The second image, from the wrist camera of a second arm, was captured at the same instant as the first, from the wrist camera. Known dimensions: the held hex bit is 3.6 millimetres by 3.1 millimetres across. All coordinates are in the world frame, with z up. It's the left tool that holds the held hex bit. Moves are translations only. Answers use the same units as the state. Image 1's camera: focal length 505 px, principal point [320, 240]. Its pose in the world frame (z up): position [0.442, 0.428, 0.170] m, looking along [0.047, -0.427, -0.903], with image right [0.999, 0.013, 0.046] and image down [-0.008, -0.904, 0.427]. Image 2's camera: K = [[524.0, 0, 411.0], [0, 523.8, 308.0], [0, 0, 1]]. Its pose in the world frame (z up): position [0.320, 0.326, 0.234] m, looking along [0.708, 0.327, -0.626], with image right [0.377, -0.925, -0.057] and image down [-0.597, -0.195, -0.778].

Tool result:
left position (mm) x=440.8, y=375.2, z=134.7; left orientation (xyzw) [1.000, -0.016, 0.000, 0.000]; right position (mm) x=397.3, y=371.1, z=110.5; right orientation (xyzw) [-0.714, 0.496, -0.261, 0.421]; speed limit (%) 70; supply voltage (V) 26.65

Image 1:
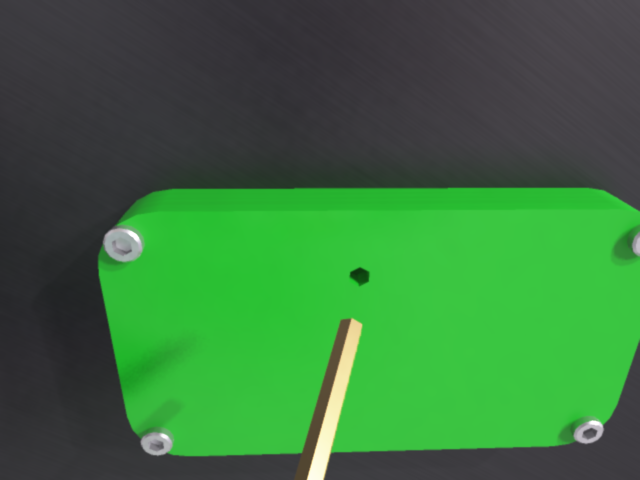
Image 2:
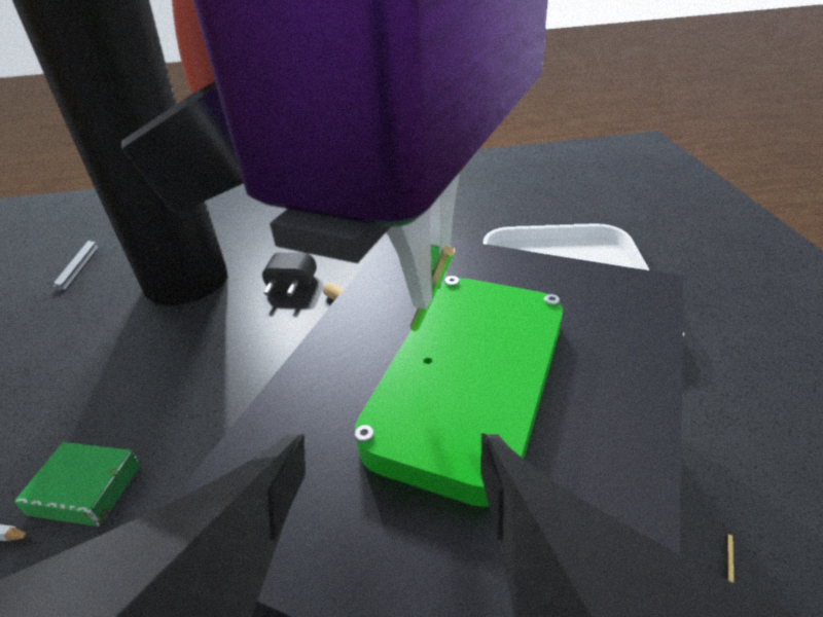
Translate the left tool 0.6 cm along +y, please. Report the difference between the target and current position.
x=0.0, y=6.0, z=0.0
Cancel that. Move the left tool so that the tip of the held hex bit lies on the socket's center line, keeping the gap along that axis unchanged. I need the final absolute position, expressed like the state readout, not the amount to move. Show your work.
Now at x=440.8, y=375.2, z=134.7
Move by x=3.5, y=-3.1, z=0.0
x: 440.8 + 3.5 = 444.3
y: 375.2 - 3.1 = 372.1
z: 134.7 + 0.0 = 134.7
Answer: x=444.3, y=372.1, z=134.7
